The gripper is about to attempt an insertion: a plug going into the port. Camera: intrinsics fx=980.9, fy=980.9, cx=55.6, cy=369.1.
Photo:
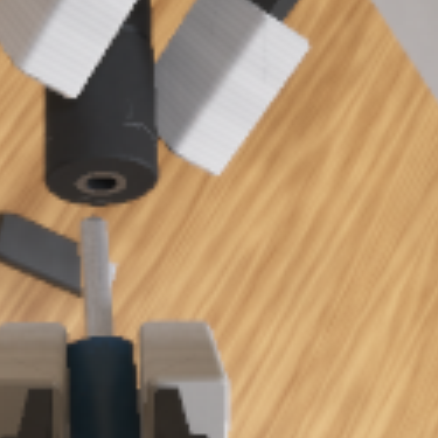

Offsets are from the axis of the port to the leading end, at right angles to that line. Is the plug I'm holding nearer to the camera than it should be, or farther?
It's farther than it should be.
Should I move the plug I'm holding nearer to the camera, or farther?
I should move it nearer.
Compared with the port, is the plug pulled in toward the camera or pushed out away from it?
Pushed out
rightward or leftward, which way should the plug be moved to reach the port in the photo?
rightward
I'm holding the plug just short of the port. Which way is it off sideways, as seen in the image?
Left.
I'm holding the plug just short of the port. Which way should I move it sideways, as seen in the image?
Right.
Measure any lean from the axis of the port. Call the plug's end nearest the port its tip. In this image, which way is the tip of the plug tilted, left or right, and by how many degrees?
Left, 2 degrees
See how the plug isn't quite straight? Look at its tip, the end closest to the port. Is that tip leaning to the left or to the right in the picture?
Left
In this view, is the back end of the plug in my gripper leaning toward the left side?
No
